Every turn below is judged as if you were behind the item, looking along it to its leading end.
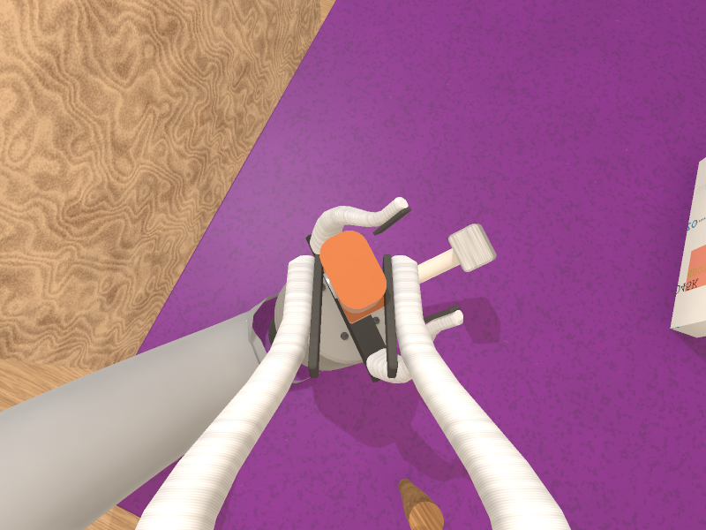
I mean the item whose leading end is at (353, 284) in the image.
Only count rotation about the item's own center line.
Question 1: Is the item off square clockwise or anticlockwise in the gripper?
Anticlockwise
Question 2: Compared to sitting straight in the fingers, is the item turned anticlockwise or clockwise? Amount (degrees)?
27 degrees anticlockwise
